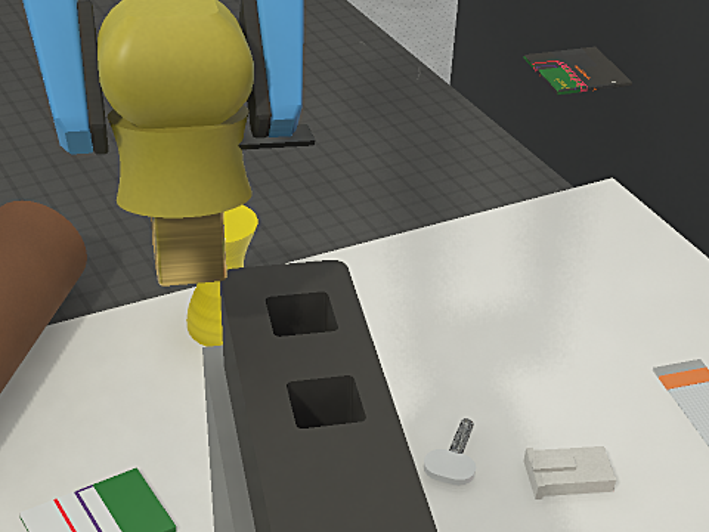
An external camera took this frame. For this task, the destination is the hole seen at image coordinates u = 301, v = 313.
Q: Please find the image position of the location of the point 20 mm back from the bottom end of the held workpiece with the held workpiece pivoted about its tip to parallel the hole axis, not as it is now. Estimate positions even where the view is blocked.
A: (182, 161)
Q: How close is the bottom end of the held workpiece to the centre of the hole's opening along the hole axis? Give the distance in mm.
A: 15 mm
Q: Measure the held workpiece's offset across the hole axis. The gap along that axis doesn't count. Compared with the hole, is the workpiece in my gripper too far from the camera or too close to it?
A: It's too close to the camera.
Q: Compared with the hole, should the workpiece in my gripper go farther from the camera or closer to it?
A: It should go farther from the camera.
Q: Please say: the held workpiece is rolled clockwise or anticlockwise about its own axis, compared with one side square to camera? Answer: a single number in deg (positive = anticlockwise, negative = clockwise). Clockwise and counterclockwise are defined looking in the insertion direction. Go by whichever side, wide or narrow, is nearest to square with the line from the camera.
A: 3
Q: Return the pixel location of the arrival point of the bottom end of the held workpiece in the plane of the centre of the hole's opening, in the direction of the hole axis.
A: (195, 340)
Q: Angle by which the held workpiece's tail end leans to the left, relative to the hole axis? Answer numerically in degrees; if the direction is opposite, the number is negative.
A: 1
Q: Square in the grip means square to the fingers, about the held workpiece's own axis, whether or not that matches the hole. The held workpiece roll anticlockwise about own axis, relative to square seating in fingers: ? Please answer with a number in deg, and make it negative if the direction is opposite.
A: 0
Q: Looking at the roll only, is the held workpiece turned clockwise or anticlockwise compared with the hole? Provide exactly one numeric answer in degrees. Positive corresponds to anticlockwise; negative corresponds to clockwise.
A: 0
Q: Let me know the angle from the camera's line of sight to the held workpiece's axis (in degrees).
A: 62°
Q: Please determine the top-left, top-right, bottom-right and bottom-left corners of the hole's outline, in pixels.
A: (264, 297), (327, 291), (339, 330), (274, 337)
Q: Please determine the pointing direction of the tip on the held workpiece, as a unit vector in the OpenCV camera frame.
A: [-0.04, 0.84, 0.54]
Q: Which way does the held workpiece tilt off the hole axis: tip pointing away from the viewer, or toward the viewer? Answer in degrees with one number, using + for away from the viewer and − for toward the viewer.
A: -9
